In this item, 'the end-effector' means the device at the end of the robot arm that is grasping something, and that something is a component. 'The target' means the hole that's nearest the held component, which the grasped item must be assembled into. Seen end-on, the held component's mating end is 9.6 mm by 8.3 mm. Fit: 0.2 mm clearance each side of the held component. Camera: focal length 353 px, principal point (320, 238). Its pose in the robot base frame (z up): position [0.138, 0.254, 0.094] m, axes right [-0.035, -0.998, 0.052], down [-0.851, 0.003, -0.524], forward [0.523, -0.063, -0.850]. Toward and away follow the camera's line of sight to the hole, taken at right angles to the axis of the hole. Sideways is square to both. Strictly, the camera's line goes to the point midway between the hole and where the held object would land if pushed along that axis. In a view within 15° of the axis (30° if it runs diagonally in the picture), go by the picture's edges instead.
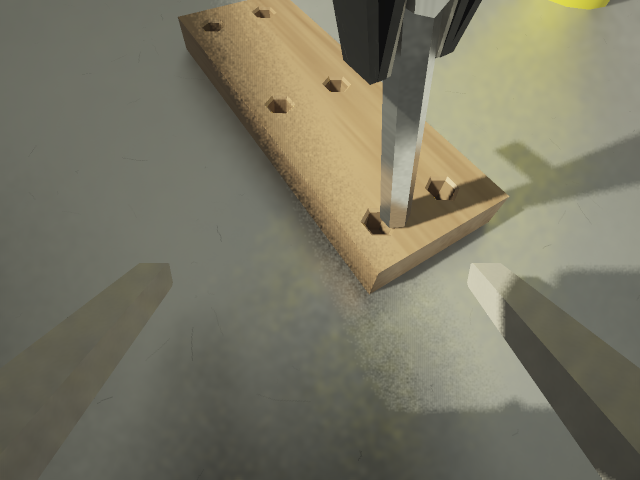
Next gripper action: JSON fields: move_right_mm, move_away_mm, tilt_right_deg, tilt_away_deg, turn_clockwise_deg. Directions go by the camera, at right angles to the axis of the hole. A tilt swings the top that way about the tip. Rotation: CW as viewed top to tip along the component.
{"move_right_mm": -4.1, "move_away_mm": -2.9, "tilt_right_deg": 9, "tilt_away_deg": 7, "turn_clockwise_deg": 0}
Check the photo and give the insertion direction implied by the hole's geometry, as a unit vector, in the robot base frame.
[0.00, 0.00, -1.00]
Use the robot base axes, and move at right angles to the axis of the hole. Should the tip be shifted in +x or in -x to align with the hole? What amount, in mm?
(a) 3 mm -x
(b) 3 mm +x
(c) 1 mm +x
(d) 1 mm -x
d
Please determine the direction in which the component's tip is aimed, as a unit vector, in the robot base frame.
[0.05, -0.19, -0.98]
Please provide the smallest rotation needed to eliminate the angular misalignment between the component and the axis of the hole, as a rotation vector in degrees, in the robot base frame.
[11, 3, 0]
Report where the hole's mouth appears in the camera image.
(379, 221)
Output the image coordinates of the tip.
(394, 217)
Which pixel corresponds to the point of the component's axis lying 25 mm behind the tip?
(399, 167)
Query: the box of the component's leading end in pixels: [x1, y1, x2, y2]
[382, 207, 407, 227]
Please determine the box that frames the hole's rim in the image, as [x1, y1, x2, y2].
[364, 210, 394, 232]
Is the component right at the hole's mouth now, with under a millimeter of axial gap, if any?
Yes
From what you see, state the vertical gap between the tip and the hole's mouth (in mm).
1
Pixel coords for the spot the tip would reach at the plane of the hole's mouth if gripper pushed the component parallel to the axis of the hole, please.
(394, 218)
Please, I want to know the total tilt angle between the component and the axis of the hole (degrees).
11.5
